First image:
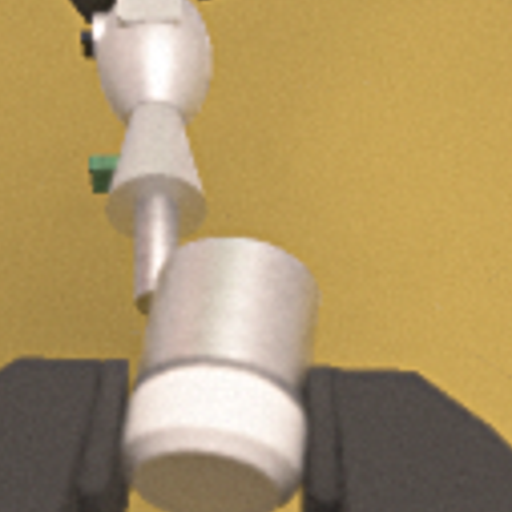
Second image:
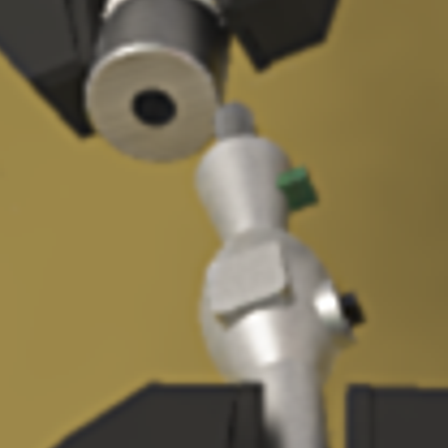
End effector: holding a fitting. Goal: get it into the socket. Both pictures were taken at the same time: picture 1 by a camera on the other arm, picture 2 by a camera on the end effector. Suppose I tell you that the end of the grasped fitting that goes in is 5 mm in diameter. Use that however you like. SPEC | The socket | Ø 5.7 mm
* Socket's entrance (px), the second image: [154, 107]
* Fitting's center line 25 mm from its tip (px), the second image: [255, 234]
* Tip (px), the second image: [233, 118]
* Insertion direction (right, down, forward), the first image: [-0.11, 0.83, -0.55]
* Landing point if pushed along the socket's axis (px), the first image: [156, 307]
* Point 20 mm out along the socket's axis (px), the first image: [260, 151]
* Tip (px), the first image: [157, 303]
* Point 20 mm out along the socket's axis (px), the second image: [134, 204]
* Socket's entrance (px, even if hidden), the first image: [238, 289]
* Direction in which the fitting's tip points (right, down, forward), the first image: [0.06, 0.82, -0.56]
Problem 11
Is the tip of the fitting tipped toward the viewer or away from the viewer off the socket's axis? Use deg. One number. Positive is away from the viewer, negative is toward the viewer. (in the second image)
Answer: 4
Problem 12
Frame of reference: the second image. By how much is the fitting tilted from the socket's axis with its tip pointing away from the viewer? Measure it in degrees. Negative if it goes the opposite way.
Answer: 4
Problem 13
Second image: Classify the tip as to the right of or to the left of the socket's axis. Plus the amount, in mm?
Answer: 10 mm right
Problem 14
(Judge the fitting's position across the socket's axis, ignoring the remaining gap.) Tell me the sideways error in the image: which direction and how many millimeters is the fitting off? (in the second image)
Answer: Right, 10 mm
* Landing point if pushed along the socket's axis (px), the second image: [233, 116]
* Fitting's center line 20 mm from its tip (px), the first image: [156, 171]
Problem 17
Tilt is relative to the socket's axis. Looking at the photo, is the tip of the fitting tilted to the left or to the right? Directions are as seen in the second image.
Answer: To the left.
